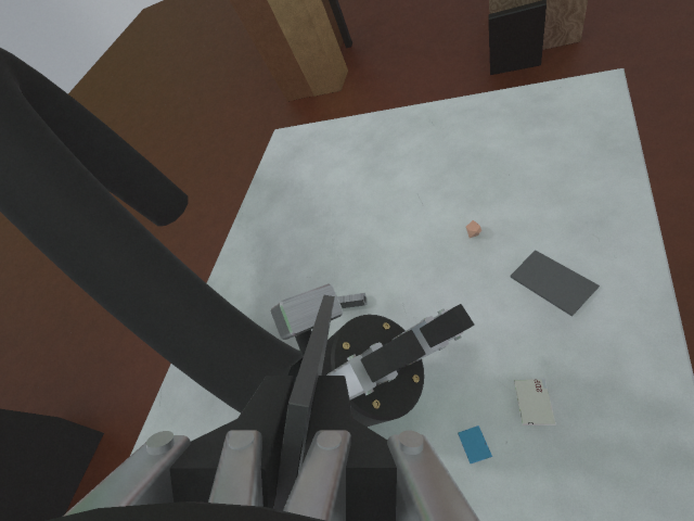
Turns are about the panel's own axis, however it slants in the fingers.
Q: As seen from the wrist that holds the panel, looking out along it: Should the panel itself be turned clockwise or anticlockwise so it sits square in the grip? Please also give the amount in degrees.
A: anticlockwise, 10°
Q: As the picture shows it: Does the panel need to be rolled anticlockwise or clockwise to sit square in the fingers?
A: anticlockwise
